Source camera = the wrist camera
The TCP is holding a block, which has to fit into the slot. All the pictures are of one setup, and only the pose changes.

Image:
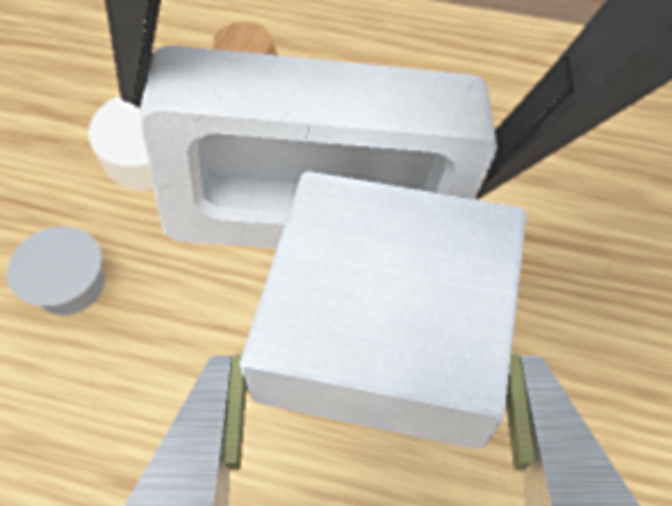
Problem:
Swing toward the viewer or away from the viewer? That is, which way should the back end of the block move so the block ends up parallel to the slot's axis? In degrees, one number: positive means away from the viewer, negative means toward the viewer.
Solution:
1
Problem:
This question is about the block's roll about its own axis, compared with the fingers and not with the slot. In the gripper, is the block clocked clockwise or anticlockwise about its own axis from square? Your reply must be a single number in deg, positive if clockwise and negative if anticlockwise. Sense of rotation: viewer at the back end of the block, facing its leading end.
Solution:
0
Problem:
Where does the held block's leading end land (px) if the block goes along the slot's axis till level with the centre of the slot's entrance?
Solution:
x=407, y=197
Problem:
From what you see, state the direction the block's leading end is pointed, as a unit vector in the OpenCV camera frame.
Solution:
[0.22, -0.87, 0.44]
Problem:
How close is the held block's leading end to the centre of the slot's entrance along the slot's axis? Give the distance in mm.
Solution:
4.9 mm

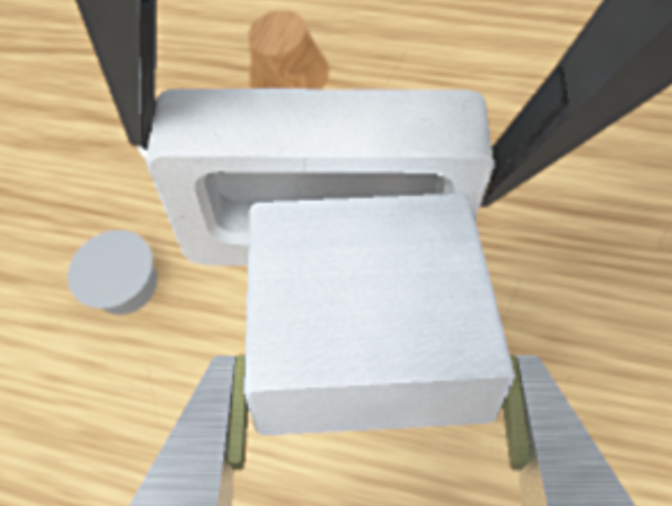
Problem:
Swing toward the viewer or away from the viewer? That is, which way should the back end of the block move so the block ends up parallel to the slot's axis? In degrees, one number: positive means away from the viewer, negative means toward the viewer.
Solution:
11
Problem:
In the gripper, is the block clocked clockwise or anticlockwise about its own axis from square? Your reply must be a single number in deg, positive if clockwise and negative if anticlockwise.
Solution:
0
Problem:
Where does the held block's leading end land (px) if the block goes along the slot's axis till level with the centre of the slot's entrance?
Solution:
x=359, y=215
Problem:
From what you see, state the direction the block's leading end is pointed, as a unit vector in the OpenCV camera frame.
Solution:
[-0.06, -0.83, 0.56]
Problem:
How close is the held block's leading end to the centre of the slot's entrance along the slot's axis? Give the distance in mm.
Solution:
3.0 mm

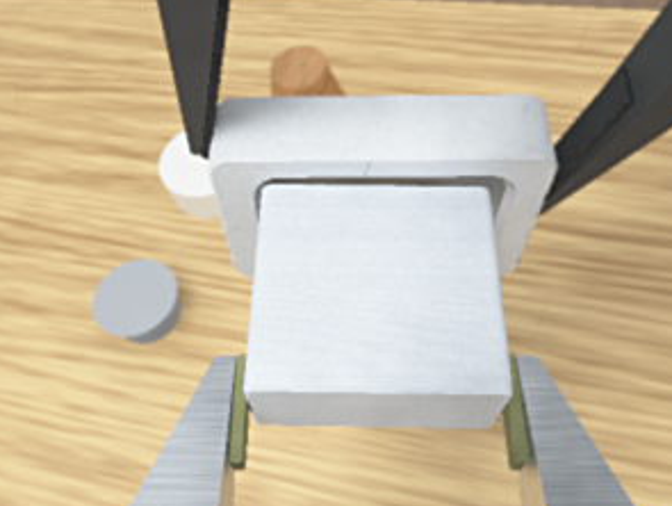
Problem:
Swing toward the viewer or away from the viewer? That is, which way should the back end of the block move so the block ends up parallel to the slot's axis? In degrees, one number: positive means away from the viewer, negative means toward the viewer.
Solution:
0
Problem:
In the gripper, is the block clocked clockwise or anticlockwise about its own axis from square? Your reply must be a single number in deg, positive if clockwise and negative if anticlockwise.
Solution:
0
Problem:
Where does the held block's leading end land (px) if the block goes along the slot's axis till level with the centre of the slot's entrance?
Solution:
x=373, y=210
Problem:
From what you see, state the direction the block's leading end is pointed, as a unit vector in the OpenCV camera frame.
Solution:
[0.02, -0.89, 0.45]
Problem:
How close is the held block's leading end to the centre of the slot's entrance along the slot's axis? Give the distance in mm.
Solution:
0.5 mm
